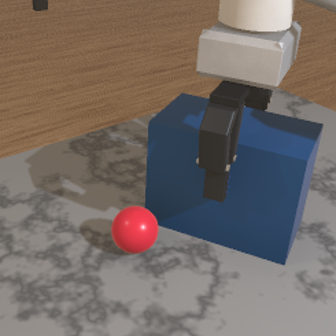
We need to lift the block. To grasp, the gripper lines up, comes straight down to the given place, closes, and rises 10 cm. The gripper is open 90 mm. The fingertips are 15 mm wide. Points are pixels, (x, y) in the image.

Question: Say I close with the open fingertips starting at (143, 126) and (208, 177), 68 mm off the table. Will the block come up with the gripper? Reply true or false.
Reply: false
